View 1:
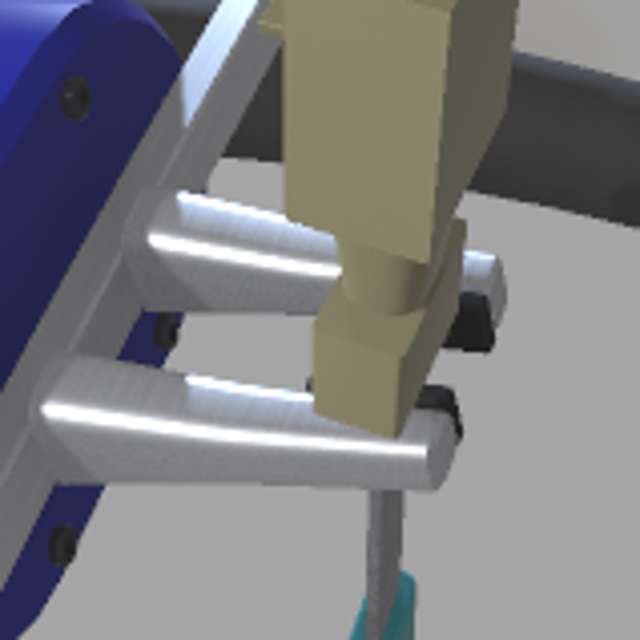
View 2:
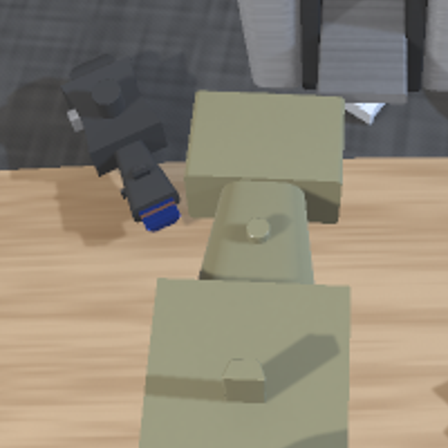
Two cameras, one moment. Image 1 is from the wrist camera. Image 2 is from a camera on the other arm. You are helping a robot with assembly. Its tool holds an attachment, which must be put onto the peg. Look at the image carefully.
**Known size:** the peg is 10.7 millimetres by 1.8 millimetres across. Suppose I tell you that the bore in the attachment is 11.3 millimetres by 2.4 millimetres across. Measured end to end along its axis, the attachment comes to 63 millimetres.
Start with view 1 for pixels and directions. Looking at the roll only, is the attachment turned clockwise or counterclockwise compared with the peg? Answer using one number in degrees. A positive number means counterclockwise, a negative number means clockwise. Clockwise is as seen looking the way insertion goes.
-4
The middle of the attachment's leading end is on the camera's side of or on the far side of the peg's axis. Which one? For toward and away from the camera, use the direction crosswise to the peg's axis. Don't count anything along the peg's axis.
Camera's side
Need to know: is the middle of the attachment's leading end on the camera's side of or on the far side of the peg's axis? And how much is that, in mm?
11.3 mm to the camera's side
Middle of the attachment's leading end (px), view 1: (386, 360)
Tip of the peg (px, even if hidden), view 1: (396, 276)
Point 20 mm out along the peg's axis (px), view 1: (402, 131)
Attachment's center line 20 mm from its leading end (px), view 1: (395, 216)
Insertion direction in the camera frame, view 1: [-0.05, 0.61, 0.79]
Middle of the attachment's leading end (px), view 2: (270, 114)
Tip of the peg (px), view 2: (361, 98)
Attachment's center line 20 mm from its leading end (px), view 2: (258, 256)
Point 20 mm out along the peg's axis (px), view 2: (359, 239)
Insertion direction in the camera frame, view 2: [0.00, -0.90, 0.44]
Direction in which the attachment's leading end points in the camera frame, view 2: [0.00, -0.91, 0.42]
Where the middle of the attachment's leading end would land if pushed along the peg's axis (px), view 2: (270, 110)
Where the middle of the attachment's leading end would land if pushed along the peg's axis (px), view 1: (386, 364)
